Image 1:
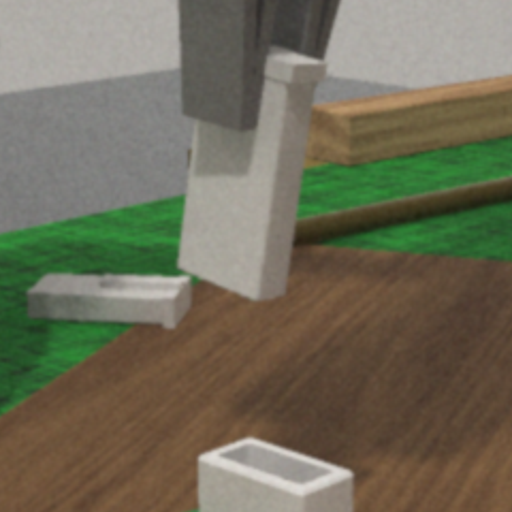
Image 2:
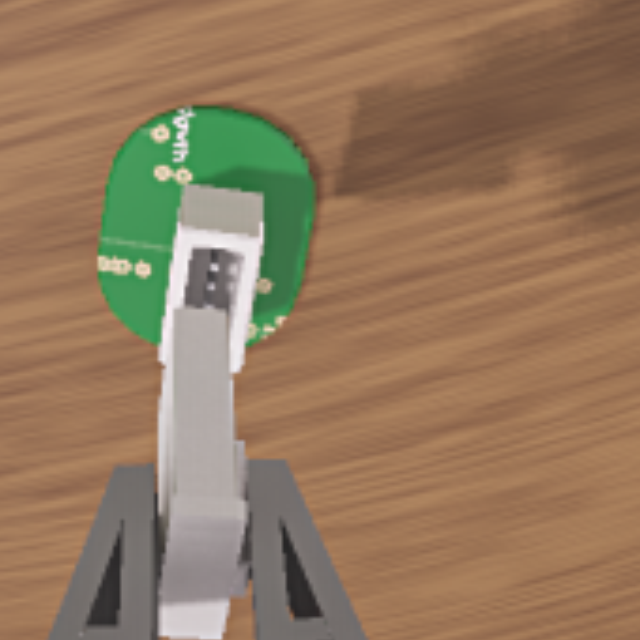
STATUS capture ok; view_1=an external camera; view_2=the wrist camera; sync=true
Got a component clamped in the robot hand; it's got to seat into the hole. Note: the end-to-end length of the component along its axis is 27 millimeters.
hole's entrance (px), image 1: (274, 463)
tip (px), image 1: (230, 283)
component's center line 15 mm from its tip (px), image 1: (247, 154)
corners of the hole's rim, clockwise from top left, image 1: (215, 455), (249, 442), (335, 471), (301, 485)
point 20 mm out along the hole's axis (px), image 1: (274, 298)
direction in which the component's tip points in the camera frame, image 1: [-0.14, 0.92, 0.36]
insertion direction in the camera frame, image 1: [-0.01, 0.94, 0.34]
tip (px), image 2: (192, 362)
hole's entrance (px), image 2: (209, 303)
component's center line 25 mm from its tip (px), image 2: (196, 563)
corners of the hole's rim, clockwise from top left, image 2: (191, 244), (245, 251), (227, 360), (175, 353)
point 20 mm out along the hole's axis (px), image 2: (202, 406)
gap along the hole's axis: 21 mm
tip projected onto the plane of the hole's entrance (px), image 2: (202, 257)
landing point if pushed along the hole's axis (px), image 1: (231, 455)
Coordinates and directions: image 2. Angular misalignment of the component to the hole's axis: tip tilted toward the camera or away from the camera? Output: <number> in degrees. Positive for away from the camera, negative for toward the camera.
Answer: -7
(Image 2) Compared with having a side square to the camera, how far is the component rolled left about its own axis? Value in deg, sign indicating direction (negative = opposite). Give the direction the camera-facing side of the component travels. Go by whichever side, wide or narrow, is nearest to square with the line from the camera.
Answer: -7
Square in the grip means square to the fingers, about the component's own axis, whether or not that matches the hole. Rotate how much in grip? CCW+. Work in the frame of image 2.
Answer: +9°
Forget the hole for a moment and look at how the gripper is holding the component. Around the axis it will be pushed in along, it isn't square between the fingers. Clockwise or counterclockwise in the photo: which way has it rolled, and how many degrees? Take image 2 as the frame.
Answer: clockwise, 9 degrees
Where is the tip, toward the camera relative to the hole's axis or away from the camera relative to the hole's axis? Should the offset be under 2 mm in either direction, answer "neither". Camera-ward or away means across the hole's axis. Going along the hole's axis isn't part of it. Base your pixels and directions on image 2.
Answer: toward
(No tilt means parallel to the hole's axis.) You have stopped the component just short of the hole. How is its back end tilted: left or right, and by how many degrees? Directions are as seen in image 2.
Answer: Right, 4°
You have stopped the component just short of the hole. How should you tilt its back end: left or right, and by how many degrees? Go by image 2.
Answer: Left, 4°
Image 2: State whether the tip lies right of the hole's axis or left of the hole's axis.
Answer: left
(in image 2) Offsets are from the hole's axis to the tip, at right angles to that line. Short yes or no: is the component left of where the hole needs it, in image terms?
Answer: Yes
